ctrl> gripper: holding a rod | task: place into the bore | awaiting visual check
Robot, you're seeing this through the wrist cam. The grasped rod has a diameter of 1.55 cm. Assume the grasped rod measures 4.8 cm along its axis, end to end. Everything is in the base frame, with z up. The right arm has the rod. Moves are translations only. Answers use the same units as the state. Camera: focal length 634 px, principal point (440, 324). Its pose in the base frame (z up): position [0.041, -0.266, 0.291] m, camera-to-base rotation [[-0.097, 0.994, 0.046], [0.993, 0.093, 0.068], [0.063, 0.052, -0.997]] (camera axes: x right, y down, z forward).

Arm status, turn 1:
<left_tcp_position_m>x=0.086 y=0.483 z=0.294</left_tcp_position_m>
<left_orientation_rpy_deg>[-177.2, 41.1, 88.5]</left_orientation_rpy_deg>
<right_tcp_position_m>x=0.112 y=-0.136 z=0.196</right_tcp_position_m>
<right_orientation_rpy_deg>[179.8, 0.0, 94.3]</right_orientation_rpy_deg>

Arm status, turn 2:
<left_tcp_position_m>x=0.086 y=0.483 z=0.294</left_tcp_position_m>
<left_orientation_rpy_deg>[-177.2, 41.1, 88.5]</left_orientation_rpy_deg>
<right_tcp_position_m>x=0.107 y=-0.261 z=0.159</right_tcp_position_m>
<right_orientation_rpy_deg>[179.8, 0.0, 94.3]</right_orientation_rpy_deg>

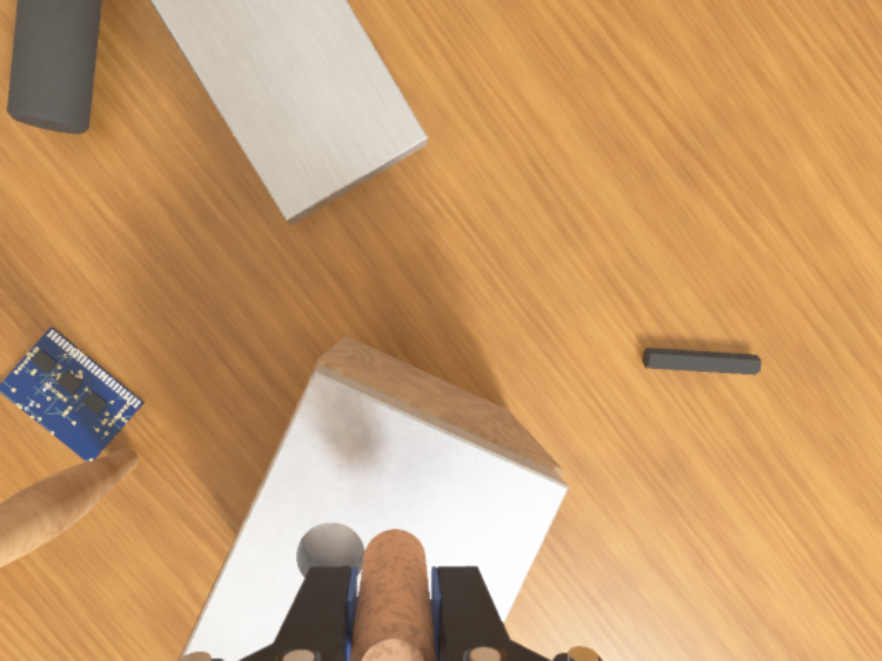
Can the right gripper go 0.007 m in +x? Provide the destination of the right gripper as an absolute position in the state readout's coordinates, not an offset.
x=0.114 y=-0.261 z=0.159

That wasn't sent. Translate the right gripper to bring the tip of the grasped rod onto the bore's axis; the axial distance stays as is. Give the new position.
x=0.117 y=-0.278 z=0.159
